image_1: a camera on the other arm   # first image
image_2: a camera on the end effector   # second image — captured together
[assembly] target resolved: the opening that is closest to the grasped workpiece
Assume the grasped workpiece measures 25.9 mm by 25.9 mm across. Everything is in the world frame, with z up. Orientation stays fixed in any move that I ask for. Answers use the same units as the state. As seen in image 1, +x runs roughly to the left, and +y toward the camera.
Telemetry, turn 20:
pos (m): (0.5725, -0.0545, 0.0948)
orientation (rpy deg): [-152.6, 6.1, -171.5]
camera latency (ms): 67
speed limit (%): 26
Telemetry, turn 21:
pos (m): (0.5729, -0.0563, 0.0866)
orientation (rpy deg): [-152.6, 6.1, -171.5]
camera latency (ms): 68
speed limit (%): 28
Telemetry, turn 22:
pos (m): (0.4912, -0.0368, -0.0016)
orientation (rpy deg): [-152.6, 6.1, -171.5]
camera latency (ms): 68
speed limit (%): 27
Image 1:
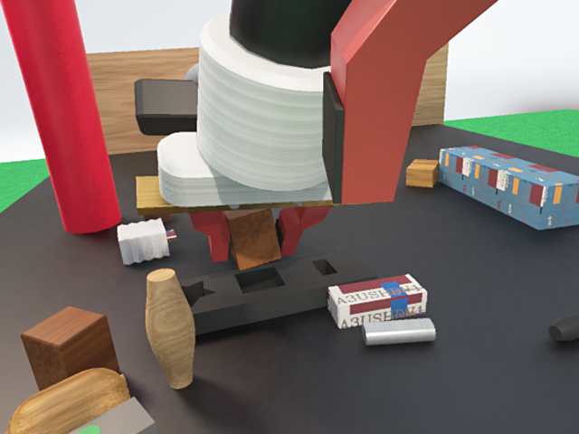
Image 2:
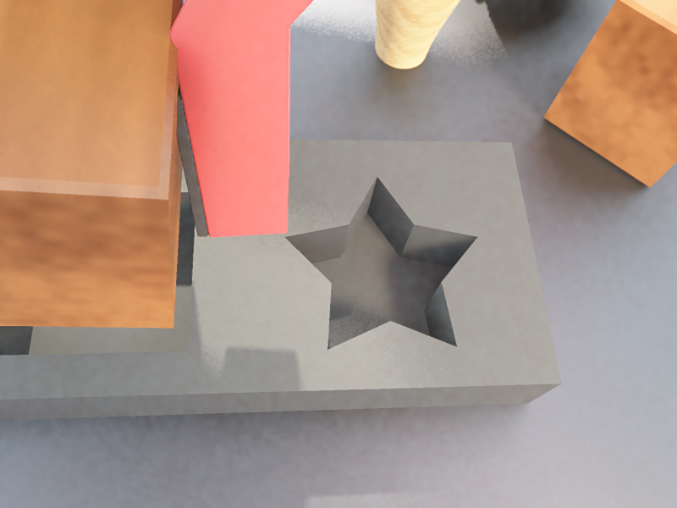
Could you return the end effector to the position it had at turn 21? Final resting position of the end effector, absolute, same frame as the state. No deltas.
(0.5729, -0.0563, 0.0866)
